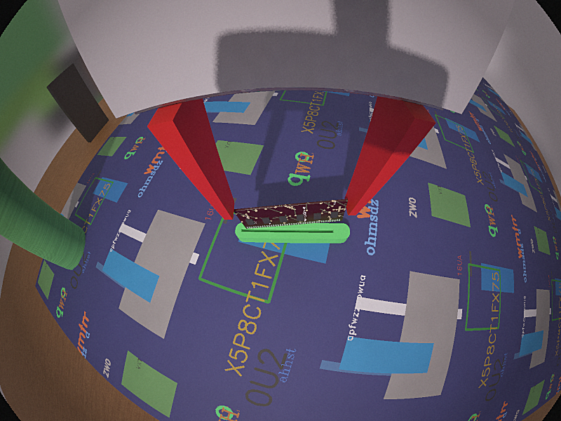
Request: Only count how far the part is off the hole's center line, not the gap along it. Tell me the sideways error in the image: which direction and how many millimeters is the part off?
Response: Right, 6.1 mm
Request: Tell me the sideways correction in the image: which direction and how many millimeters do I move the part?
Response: Left, 6.1 mm
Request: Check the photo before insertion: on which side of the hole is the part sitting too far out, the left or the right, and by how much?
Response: The right, 6.1 mm
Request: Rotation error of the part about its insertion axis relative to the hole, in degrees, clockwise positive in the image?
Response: -4
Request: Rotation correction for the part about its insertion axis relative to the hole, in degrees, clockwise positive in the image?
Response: +4
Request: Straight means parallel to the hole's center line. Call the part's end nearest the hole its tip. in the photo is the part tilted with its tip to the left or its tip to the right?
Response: right
